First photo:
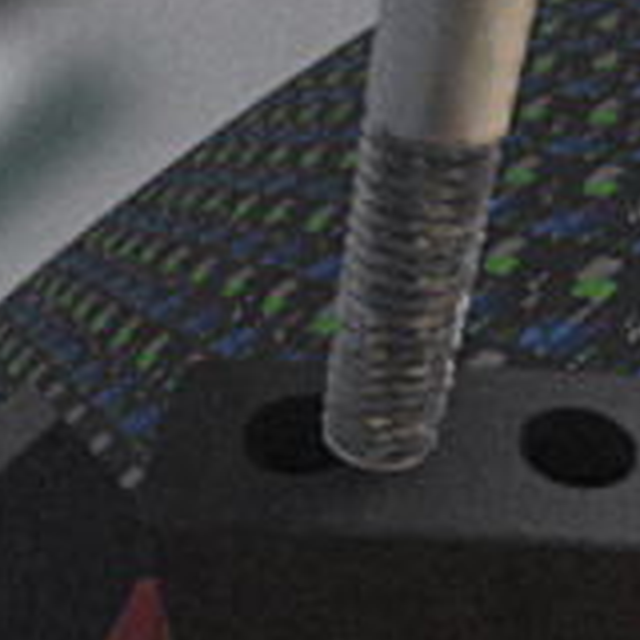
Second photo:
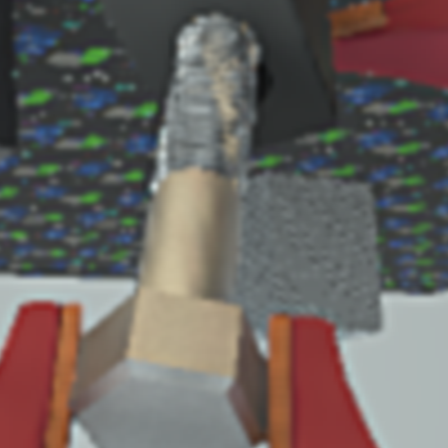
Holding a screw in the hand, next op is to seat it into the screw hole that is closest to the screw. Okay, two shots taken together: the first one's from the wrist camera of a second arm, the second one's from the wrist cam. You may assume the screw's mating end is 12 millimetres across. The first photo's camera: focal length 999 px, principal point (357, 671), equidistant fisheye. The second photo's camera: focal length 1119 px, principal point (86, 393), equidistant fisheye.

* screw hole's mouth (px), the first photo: (302, 433)
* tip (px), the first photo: (378, 435)
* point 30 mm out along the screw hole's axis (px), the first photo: (282, 181)
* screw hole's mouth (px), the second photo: (230, 81)
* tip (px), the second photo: (218, 46)
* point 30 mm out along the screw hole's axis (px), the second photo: (228, 227)
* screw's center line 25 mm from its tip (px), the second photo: (205, 148)
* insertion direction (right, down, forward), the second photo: [0.09, -0.85, 0.52]
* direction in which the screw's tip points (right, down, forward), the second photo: [0.16, -0.77, 0.61]
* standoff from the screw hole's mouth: 0.09 cm
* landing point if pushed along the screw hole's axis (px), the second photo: (218, 42)
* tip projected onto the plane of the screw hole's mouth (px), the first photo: (378, 441)
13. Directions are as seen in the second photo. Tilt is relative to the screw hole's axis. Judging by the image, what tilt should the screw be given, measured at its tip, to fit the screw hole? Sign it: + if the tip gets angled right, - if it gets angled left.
-3°
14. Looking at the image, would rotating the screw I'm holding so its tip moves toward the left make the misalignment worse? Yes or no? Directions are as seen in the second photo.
No
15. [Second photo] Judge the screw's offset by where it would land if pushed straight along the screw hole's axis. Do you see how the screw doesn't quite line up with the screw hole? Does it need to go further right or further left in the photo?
It needs to go further right.
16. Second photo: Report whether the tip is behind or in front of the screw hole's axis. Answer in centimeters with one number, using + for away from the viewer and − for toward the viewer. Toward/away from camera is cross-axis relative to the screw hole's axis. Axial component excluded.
-0.79
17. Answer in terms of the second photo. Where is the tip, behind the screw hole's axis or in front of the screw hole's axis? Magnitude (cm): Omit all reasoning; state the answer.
in front, 0.79 cm
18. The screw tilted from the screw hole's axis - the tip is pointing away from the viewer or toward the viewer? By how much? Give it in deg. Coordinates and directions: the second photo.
away, 7°
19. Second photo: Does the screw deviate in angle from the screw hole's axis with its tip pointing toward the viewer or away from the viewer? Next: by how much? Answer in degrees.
away, 7°
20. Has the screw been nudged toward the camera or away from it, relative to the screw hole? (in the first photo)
Toward it
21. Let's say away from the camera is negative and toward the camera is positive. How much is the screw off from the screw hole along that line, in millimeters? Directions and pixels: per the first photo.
+1.9 mm
